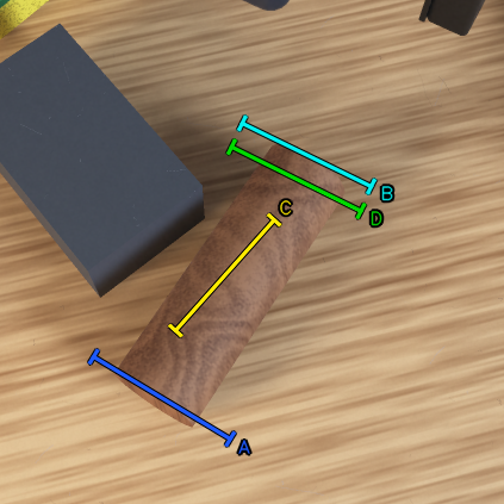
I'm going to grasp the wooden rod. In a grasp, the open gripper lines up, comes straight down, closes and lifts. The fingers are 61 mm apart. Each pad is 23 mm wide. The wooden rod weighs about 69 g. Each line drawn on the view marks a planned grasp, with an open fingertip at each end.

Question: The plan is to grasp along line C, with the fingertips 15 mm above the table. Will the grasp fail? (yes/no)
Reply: yes
